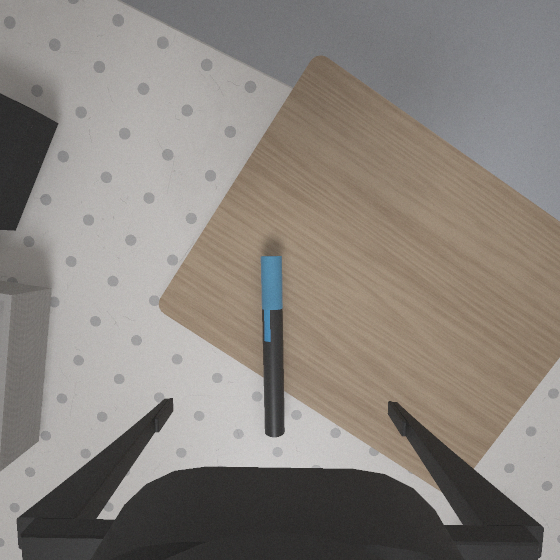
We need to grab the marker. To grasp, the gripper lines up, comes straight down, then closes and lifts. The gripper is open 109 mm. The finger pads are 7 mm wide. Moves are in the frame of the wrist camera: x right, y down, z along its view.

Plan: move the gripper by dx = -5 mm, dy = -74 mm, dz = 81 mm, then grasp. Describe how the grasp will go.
It's held firmly, and lifts cleanly.
